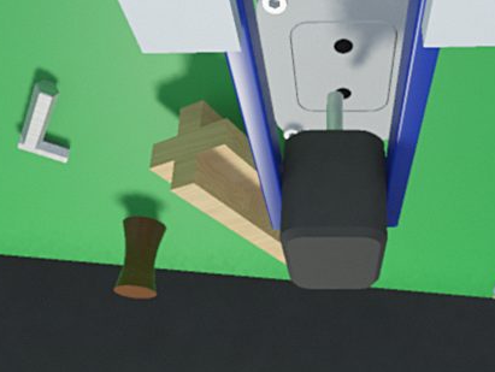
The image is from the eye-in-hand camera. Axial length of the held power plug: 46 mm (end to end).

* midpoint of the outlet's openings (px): [343, 71]
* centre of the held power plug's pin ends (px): [335, 118]
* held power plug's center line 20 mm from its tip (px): [334, 178]
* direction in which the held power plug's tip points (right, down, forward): [0.01, -0.94, 0.33]
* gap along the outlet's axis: 15 mm
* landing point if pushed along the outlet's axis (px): [335, 75]

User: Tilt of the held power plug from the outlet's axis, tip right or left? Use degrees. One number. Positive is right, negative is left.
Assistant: 0

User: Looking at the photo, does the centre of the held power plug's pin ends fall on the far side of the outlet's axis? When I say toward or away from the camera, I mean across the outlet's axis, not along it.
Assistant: yes

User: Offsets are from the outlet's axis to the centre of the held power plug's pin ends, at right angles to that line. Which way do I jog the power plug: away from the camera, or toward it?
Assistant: toward

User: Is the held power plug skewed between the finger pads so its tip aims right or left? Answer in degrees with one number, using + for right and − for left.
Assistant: 1

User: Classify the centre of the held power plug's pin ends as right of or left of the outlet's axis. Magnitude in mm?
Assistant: 2 mm left

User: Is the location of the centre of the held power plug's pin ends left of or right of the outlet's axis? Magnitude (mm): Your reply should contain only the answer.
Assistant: 2 mm left
